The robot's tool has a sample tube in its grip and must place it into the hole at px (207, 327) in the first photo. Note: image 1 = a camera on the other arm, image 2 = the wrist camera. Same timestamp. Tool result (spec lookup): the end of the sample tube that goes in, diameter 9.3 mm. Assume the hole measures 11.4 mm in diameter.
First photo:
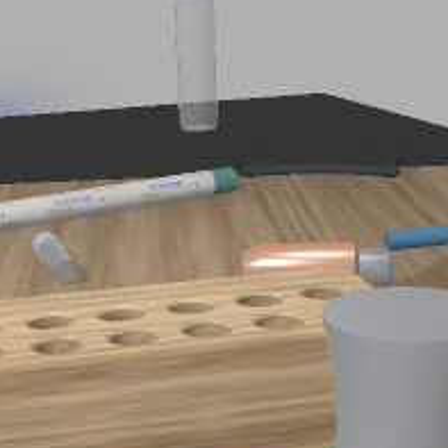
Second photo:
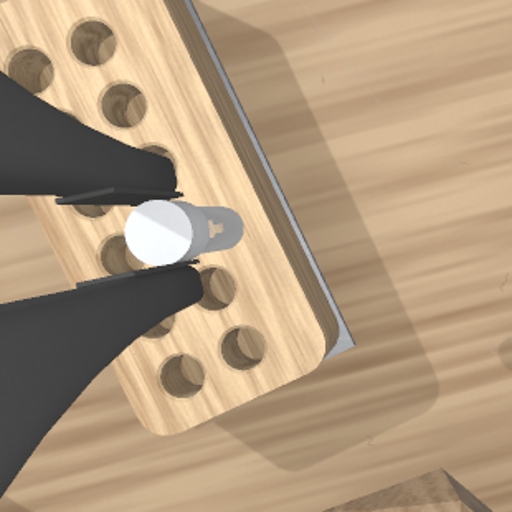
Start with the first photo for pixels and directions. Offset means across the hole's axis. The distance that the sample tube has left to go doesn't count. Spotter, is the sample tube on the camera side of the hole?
No
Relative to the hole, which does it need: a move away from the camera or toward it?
toward
